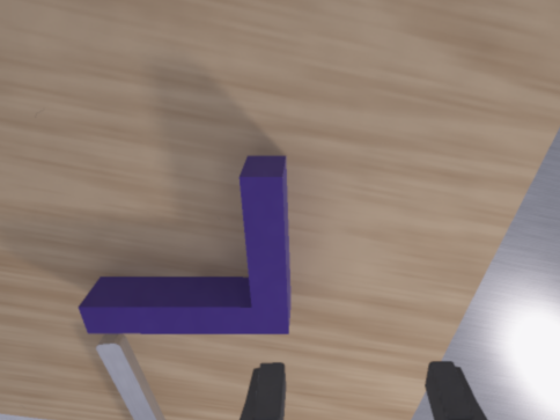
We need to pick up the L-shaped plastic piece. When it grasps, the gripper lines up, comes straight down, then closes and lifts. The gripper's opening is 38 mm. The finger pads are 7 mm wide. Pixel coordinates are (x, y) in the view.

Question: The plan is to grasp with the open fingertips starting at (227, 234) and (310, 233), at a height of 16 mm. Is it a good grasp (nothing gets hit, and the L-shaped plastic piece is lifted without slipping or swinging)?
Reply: Yes
